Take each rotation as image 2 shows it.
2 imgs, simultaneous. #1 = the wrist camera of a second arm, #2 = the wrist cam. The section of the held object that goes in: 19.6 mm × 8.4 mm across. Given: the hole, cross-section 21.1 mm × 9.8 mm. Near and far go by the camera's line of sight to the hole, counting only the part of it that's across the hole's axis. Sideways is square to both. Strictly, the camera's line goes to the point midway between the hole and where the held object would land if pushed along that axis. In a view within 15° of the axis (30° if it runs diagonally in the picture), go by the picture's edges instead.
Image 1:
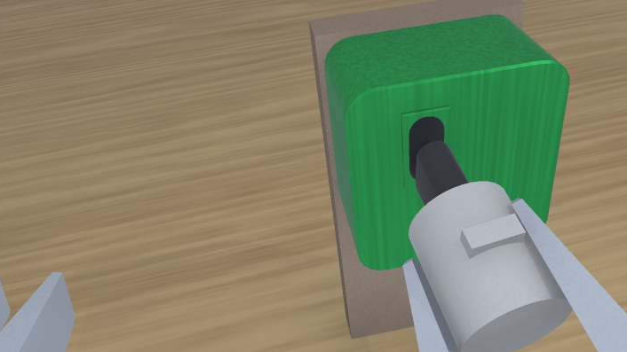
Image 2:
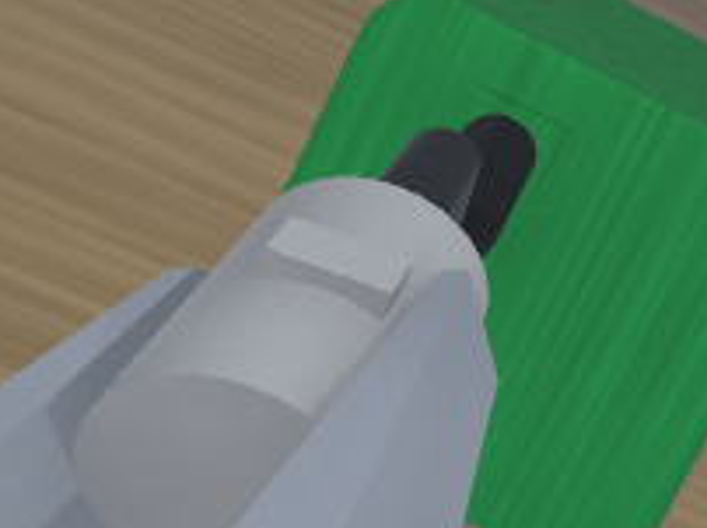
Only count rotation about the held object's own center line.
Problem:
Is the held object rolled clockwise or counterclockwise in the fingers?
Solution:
clockwise
